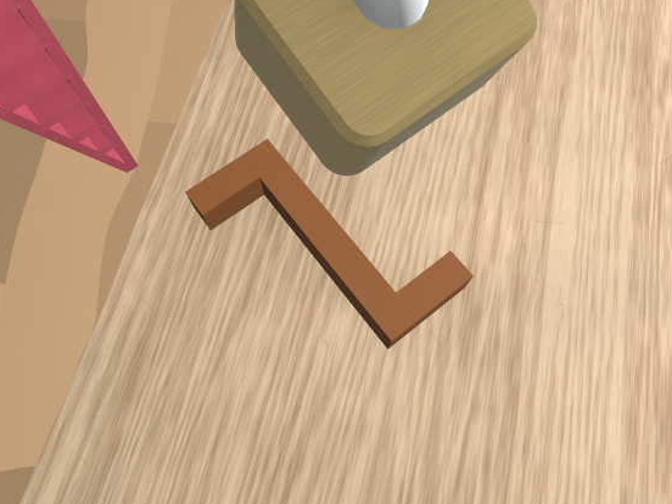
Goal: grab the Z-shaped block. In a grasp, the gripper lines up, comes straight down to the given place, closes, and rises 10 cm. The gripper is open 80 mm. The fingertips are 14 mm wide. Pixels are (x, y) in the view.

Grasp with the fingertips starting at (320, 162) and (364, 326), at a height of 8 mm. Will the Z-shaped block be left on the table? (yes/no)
yes
